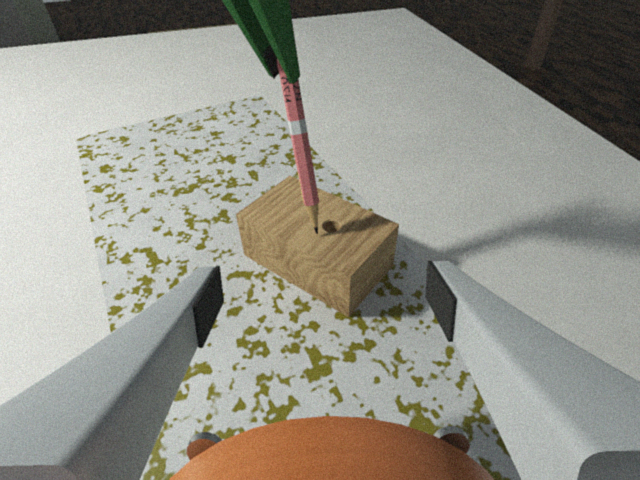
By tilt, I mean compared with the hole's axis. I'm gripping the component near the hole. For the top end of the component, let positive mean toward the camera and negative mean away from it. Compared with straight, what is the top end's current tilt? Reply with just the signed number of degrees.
-19

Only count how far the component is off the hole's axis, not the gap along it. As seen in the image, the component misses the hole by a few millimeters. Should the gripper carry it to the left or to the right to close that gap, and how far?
To the right, 9 mm

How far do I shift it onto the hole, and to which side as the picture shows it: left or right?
9 mm to the right

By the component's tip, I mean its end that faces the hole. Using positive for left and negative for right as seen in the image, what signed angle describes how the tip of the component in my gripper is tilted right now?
-8°

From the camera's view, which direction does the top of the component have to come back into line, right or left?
Right

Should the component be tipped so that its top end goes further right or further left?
right

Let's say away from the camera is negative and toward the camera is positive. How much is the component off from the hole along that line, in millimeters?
+10 mm
